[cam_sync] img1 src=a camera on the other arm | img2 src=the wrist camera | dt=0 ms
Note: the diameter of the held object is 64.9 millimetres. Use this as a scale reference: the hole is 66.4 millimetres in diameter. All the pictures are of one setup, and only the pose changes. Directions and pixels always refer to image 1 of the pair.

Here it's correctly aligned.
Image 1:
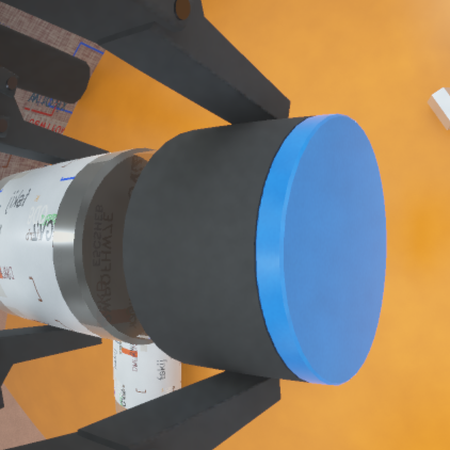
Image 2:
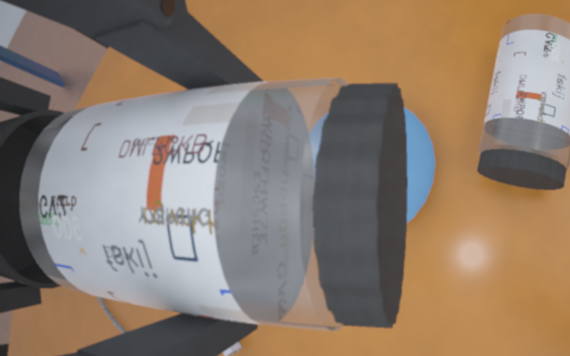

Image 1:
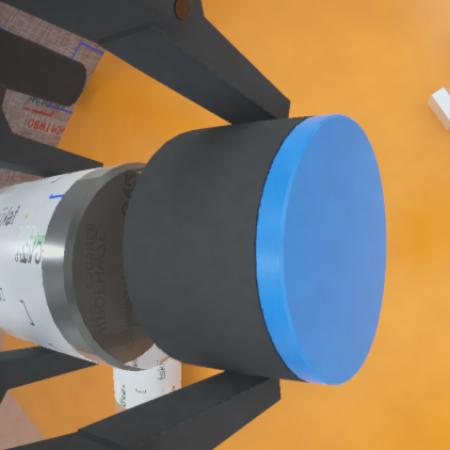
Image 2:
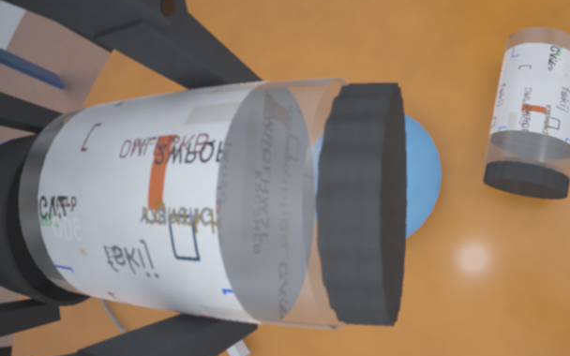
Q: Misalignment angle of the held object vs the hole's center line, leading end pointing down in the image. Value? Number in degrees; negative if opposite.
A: 0
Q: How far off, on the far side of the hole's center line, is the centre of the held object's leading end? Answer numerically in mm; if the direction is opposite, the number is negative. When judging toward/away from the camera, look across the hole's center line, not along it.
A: -7.1

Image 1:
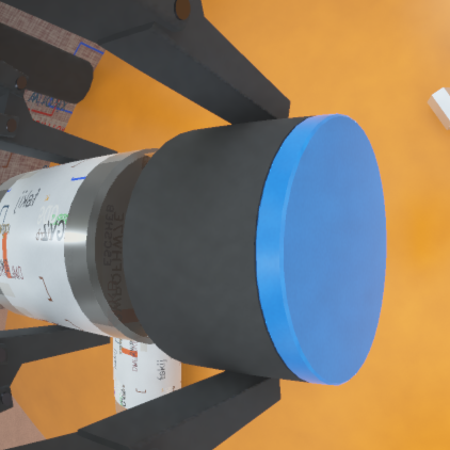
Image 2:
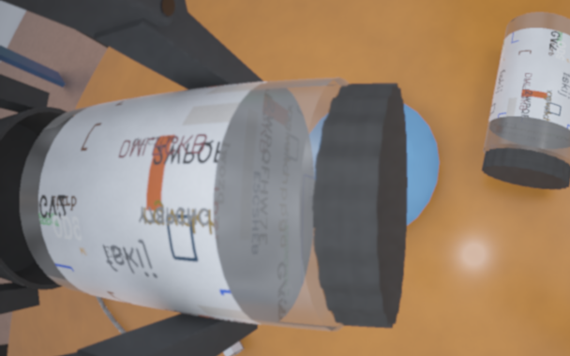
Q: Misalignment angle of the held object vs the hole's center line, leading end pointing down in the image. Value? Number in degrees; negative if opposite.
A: 0
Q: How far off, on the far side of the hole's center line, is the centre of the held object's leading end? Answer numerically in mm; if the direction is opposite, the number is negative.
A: +2.9

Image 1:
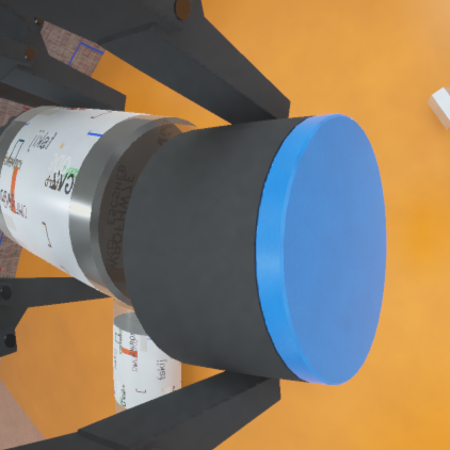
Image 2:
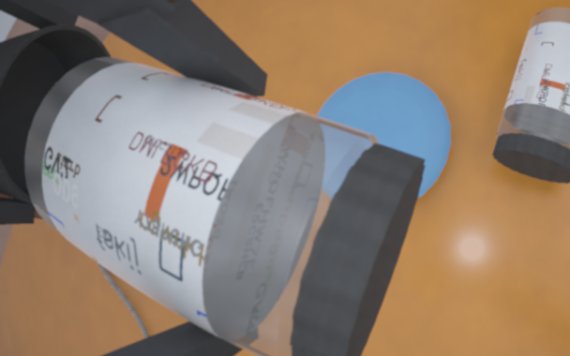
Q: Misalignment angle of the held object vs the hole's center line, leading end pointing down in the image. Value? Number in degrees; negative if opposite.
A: +12
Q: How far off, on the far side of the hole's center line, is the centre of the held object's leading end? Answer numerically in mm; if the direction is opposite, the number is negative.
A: +4.5
